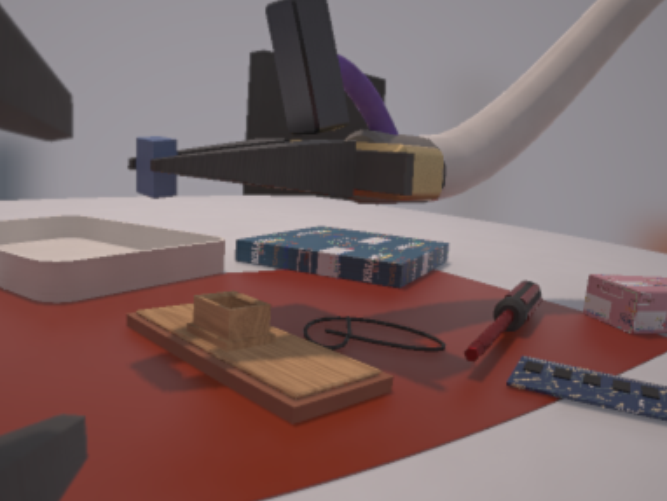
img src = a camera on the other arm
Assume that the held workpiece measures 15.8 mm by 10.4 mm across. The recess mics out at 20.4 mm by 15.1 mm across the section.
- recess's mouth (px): [231, 299]
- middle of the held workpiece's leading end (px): [156, 194]
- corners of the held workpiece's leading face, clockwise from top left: [136, 192], [158, 190], [176, 196], [154, 199]
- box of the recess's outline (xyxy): [203, 292, 261, 307]
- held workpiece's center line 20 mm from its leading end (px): [156, 146]
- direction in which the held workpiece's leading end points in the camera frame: [-0.03, 0.94, 0.35]
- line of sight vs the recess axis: 76°
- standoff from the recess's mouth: 42.4 mm
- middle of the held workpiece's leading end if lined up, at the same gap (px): [236, 198]
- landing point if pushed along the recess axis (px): [153, 294]

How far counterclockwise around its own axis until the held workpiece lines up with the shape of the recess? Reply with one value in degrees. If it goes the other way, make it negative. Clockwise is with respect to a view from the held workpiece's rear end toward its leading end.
0

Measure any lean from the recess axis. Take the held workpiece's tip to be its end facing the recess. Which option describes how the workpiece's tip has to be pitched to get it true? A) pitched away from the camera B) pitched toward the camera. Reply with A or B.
B

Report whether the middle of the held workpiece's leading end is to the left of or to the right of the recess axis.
left

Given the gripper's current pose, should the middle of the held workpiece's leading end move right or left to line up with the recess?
right

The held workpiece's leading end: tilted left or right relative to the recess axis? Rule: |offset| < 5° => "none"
none

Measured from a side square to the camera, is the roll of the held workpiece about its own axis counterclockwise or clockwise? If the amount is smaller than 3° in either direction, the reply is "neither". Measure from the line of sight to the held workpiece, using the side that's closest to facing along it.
counterclockwise

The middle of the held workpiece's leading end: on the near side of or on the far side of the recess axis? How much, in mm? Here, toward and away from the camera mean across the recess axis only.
Unclear from this view: somewhere between 2.0 mm to the near side and 11.0 mm to the far side. A closer look or another angle would help.
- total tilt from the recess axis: 8°
